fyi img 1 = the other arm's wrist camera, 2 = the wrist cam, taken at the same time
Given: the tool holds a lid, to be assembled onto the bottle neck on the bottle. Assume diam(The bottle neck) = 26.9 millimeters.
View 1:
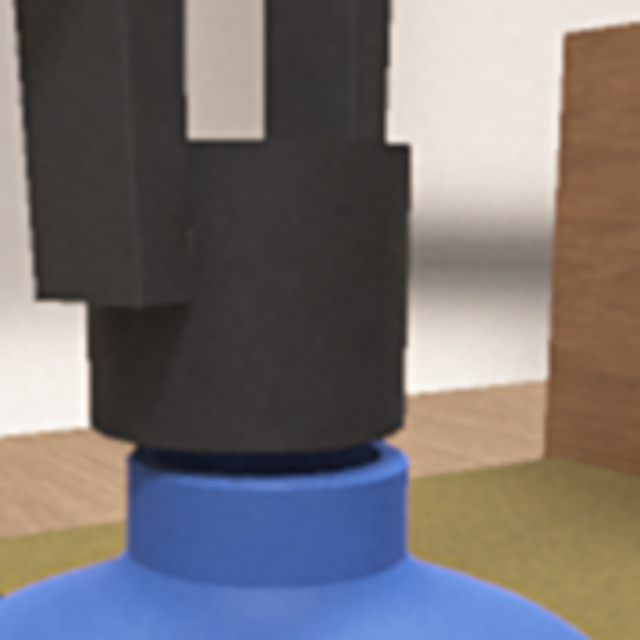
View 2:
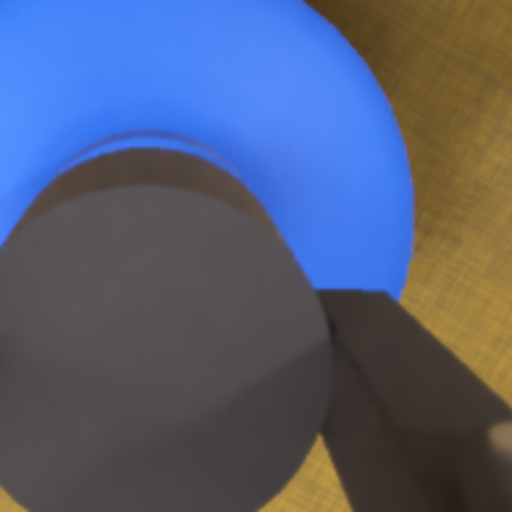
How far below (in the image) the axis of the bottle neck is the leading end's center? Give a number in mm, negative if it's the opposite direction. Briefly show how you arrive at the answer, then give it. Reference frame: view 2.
Leading end at (146, 290), bottle neck at (147, 263)
Gap along the axis ≈ 2.6 mm
Pushed straight on, it lands at (146, 284)
Its miss has a component of 20.8 px down in the image
Scale that way ≈ 9.15 px/mm
Offset = 20.8 / 9.15 = 2.3 mm
=> 2.3
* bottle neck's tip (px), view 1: (266, 451)
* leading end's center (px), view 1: (246, 422)
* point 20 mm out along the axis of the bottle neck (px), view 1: (268, 239)
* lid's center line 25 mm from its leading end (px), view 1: (247, 155)
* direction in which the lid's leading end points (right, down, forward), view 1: [0.00, 0.98, 0.18]
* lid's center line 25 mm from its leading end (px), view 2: (144, 367)
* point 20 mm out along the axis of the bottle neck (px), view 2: (147, 314)
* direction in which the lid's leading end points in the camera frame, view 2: [-0.03, -0.13, 0.99]
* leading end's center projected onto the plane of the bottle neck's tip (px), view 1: (246, 449)
